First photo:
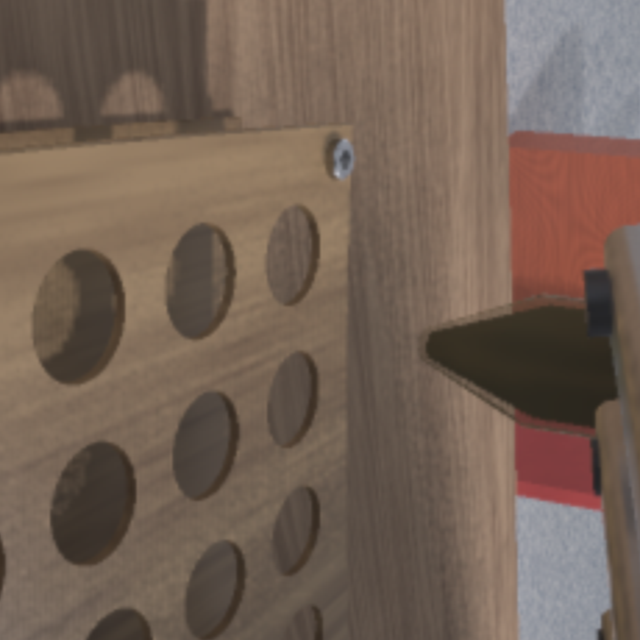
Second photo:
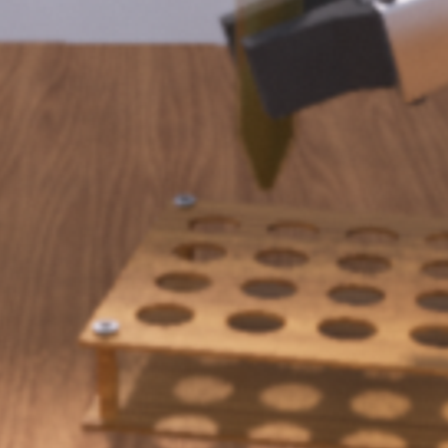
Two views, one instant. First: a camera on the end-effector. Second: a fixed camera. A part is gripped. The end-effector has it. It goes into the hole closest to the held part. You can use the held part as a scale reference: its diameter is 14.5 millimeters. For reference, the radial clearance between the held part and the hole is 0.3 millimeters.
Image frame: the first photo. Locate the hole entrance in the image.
(202, 281)
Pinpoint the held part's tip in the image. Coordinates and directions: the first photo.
(424, 344)
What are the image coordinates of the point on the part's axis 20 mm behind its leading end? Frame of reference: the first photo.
(598, 369)
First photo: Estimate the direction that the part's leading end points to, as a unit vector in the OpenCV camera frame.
[-0.94, -0.11, 0.33]
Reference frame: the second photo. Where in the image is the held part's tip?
(265, 190)
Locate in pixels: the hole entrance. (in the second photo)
(255, 321)
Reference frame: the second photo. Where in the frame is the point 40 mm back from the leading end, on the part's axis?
(268, 15)
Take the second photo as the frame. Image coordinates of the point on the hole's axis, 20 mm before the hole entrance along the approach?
(256, 243)
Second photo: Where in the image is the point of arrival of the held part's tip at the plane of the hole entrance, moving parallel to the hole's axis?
(263, 317)
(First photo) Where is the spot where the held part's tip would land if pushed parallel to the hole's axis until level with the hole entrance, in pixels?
(195, 307)
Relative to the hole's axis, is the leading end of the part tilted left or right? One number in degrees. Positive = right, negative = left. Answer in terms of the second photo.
0
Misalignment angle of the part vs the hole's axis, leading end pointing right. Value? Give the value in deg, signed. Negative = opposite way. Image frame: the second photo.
0
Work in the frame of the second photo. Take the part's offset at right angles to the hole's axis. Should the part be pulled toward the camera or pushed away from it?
pulled
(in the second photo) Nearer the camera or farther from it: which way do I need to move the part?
Nearer the camera.
